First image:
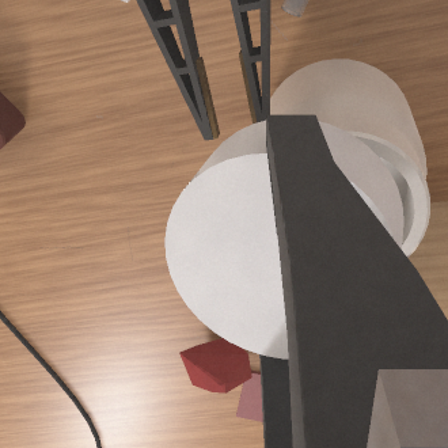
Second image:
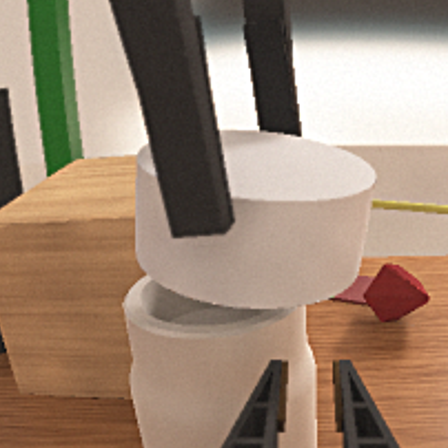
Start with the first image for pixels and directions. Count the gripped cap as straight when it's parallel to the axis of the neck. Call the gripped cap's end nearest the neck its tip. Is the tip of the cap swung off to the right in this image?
Yes.
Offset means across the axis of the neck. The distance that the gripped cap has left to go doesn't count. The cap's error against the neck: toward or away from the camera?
Toward
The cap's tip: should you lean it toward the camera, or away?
toward
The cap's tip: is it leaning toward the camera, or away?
away
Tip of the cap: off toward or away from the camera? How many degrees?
Away, 1.6°
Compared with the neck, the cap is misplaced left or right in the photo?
Left
